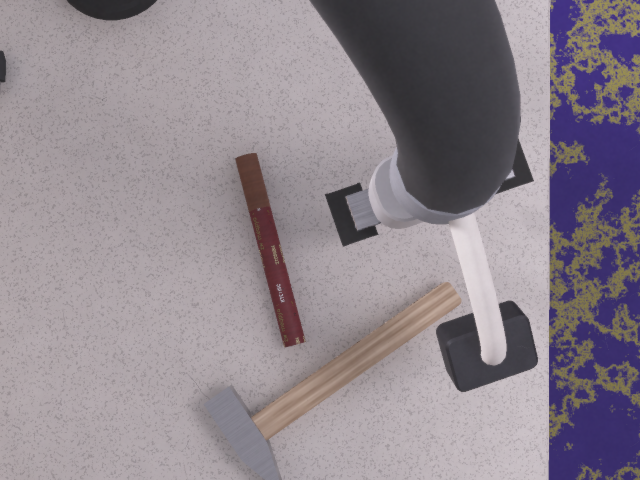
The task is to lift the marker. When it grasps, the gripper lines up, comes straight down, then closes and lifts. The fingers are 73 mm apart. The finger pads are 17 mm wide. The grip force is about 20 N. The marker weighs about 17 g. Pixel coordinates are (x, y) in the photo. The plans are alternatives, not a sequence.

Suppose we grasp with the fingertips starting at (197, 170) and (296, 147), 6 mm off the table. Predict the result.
It's held firmly, and lifts cleanly.

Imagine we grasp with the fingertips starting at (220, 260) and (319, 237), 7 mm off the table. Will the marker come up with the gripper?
Yes.

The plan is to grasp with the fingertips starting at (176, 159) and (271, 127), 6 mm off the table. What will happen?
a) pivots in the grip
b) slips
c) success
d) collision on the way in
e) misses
e

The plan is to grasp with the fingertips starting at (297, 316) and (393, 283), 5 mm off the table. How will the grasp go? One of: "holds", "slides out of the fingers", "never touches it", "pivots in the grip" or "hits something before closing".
hits something before closing

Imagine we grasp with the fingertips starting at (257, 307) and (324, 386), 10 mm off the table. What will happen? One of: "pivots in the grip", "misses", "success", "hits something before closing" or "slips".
hits something before closing

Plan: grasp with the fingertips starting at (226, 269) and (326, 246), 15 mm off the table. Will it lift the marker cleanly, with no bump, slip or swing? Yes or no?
No

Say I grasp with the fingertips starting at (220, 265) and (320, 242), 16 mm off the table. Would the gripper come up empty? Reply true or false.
true

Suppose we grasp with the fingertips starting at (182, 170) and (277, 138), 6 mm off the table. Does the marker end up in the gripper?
Yes.

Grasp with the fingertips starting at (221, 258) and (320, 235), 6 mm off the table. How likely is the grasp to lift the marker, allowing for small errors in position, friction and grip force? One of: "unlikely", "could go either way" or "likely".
likely

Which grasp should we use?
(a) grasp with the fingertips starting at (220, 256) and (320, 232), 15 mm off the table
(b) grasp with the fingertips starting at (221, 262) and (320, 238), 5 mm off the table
(b)
